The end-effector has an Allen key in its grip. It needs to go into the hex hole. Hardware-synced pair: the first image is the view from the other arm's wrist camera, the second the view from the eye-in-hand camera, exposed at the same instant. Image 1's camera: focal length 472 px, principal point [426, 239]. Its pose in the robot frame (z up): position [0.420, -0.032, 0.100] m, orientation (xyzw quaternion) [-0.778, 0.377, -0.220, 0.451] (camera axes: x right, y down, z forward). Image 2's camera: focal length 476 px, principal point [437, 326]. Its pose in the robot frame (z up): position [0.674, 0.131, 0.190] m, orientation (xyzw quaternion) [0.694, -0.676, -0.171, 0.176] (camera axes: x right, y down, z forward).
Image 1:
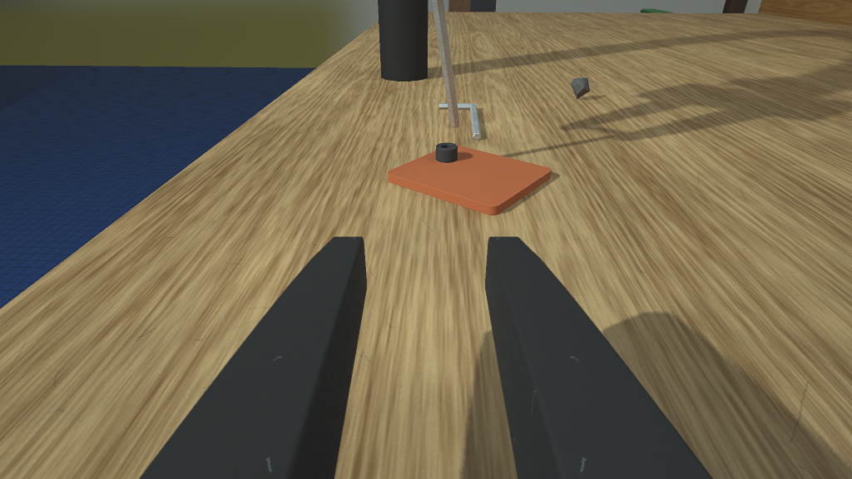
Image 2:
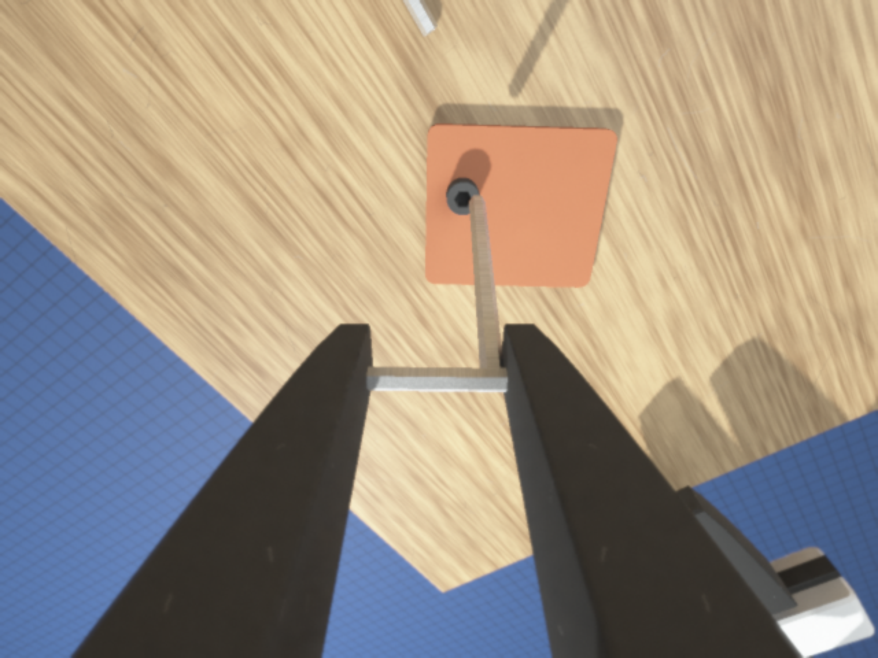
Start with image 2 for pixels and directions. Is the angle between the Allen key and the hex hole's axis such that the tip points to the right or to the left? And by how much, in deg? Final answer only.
1 deg right
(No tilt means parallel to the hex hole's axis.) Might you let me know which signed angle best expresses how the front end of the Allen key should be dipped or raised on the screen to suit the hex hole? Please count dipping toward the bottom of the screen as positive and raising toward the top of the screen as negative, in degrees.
+15°
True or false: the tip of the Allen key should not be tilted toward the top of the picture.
True
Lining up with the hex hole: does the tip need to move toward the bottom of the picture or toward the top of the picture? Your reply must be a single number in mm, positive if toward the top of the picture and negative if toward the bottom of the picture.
-2.0
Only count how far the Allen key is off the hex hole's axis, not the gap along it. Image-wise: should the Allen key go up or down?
Down
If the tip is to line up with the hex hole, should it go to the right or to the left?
Left
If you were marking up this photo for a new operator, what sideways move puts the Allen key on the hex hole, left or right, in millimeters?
Left, 4.2 mm
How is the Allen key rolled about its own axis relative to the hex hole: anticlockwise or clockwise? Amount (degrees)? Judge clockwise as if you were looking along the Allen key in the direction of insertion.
2 deg anticlockwise
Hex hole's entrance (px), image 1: [446, 145]
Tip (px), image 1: [455, 125]
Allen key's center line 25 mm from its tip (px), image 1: [449, 83]
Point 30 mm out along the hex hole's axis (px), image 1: [448, 92]
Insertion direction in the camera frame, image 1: [0.00, 0.87, 0.50]
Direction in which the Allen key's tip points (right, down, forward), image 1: [0.17, 0.74, 0.65]
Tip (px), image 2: [477, 201]
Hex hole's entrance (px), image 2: [463, 198]
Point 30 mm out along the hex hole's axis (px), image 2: [468, 221]
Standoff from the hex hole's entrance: 11.8 mm
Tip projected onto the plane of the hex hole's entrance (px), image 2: [474, 193]
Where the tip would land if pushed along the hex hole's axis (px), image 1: [454, 146]
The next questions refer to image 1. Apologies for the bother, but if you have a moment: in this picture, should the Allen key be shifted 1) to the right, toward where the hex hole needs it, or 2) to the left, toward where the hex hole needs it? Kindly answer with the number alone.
2
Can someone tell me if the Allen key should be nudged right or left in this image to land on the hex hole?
It should be nudged left.
